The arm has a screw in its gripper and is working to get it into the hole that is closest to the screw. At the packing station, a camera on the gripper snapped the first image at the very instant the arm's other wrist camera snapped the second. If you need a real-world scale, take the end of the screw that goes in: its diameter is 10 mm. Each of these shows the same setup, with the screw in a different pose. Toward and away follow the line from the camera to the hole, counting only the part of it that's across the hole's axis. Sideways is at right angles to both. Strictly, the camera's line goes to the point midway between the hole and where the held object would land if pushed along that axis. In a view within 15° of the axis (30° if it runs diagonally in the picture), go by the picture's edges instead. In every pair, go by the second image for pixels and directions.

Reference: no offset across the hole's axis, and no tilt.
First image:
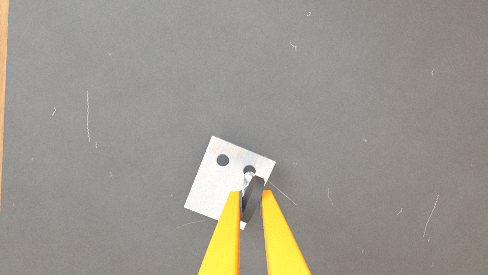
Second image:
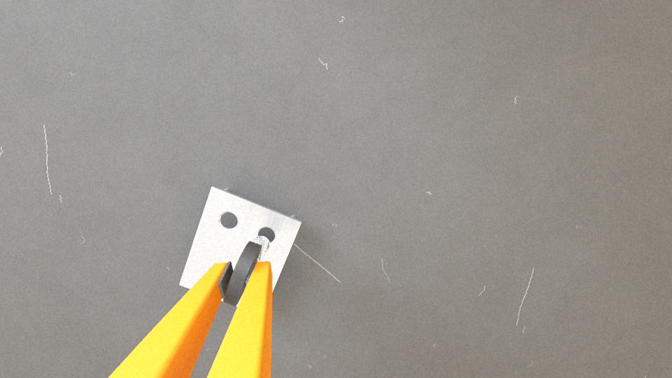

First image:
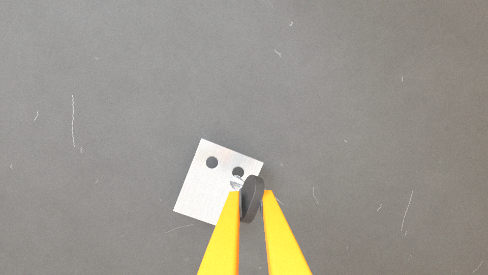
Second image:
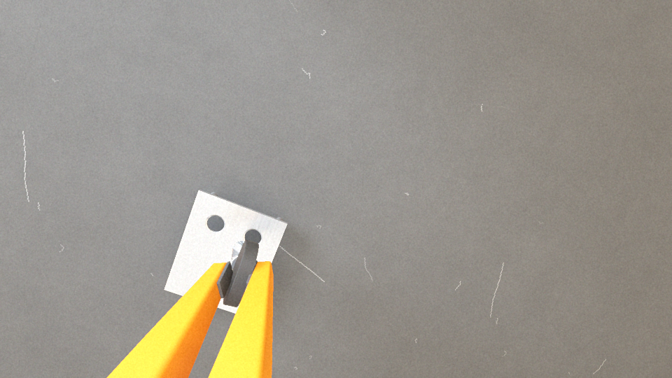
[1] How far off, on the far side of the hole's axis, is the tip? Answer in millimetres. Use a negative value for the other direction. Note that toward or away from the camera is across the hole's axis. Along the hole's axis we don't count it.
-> 1.6

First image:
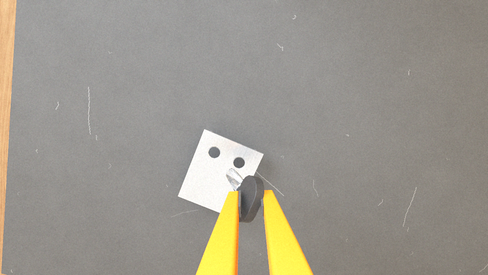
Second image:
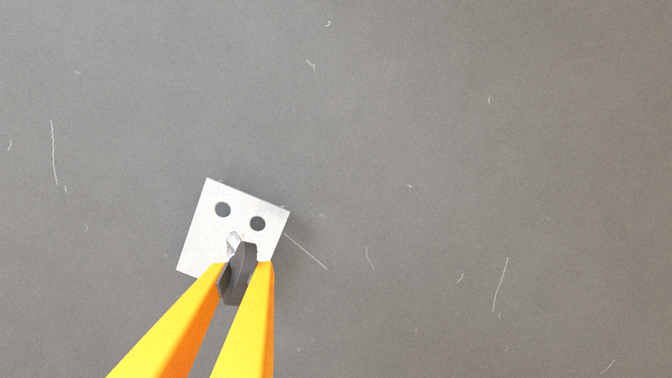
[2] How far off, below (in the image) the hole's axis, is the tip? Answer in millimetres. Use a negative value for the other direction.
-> -1.8
